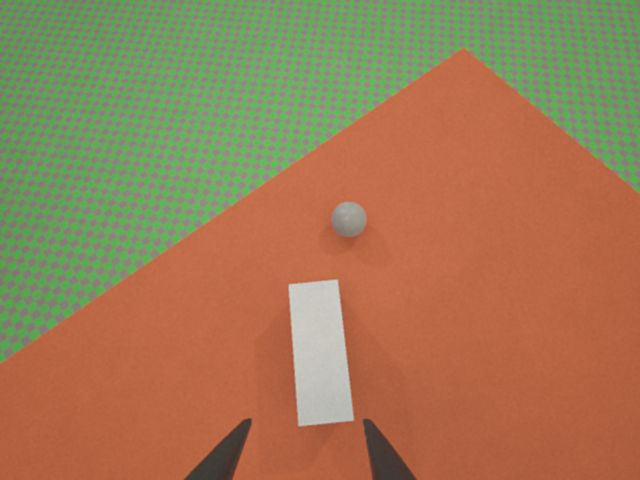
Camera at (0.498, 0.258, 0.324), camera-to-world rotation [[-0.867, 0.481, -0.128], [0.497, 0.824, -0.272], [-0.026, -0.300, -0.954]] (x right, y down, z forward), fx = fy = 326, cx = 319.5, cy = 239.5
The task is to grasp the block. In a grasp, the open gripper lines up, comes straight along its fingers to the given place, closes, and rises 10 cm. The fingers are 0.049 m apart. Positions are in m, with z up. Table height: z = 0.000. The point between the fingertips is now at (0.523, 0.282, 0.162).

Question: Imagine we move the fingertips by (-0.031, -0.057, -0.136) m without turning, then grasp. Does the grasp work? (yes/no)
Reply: yes

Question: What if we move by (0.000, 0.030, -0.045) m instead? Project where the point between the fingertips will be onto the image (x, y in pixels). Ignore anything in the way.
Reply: (339, 456)

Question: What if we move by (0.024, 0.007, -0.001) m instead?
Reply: (267, 468)

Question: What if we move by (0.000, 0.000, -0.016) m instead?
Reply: (309, 414)

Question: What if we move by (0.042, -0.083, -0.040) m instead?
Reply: (184, 312)

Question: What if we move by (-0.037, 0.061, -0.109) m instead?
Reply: (402, 440)

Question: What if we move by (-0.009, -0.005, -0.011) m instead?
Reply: (320, 394)

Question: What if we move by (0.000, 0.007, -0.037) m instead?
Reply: (318, 419)

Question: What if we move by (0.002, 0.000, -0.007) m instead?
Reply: (304, 420)
